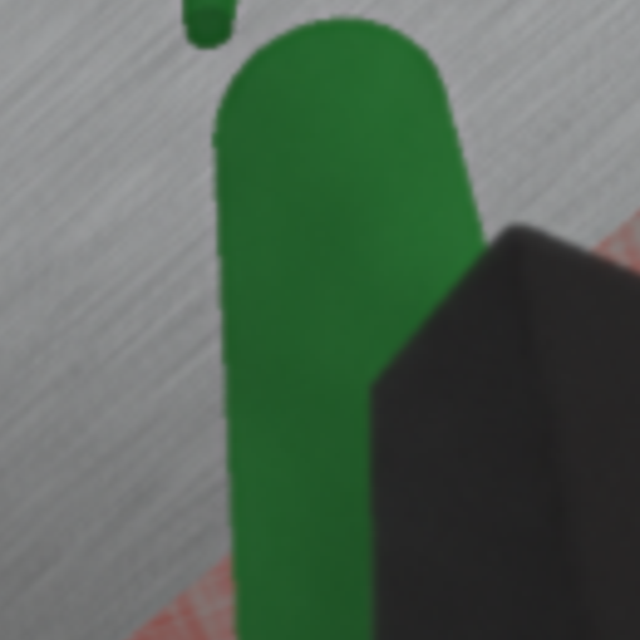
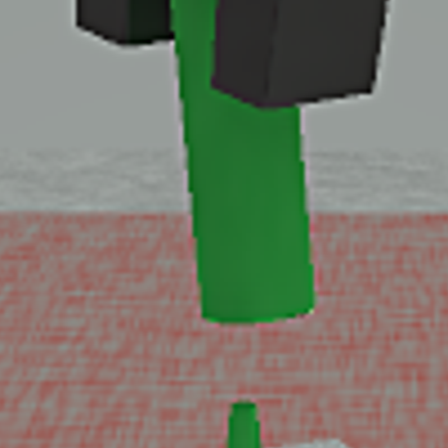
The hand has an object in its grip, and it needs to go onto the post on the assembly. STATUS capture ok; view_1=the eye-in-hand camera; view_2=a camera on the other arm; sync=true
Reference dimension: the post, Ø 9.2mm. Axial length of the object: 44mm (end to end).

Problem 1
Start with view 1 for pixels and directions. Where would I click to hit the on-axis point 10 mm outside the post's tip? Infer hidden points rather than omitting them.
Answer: (203, 174)
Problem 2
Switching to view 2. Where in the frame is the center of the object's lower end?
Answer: (258, 312)
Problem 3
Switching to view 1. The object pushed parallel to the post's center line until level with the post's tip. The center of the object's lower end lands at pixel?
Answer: (325, 10)
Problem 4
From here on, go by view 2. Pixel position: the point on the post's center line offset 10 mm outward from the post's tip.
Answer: (242, 312)
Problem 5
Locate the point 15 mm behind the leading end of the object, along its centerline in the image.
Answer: (245, 170)
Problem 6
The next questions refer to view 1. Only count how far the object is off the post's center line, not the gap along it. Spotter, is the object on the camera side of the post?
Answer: Yes
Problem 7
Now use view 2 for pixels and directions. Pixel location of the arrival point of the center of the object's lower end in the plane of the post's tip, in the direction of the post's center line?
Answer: (259, 386)
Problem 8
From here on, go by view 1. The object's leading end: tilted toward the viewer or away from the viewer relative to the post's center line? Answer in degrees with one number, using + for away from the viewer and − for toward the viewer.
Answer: 6
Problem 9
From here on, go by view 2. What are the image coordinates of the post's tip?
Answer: (243, 405)
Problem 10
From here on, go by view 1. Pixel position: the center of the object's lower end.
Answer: (331, 124)
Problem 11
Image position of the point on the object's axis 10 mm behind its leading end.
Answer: (354, 275)
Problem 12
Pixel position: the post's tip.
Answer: (208, 28)
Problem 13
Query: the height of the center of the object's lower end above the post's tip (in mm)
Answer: 8.2 mm
